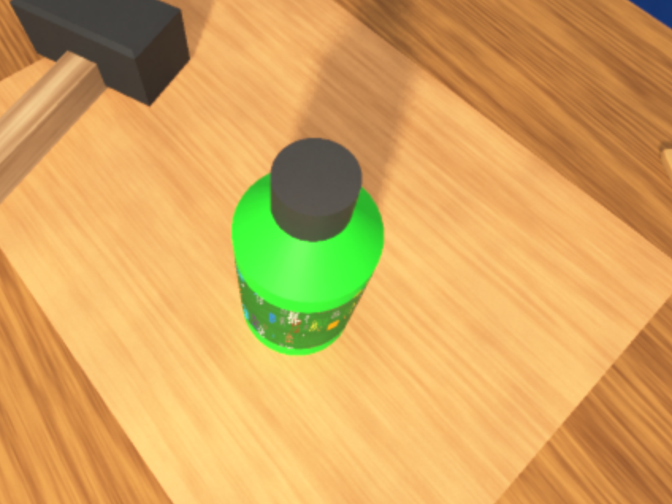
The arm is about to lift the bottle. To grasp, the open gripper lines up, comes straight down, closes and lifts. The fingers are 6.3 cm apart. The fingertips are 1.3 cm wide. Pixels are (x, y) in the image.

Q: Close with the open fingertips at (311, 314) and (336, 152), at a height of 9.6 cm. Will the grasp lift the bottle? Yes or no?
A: Yes
